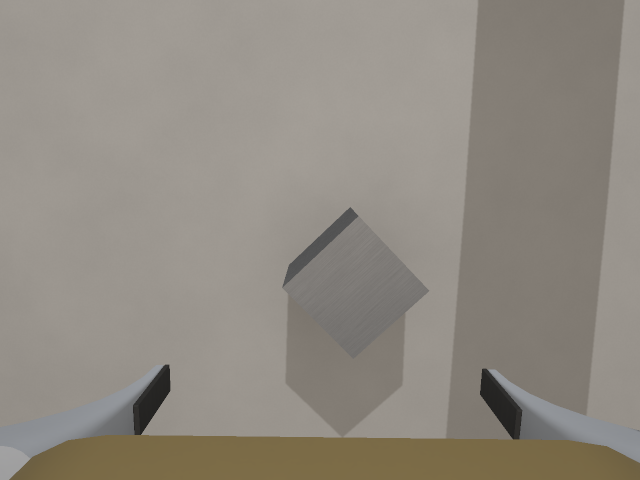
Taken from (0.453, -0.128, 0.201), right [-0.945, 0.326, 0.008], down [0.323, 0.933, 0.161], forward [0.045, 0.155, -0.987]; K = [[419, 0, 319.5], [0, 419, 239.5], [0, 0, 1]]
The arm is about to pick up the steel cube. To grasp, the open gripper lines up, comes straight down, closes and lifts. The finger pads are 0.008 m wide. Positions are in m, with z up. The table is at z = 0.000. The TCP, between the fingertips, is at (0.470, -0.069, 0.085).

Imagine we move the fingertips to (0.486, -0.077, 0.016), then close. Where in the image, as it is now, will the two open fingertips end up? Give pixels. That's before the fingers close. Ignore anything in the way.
(183, 300) and (384, 303)

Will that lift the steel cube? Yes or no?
No
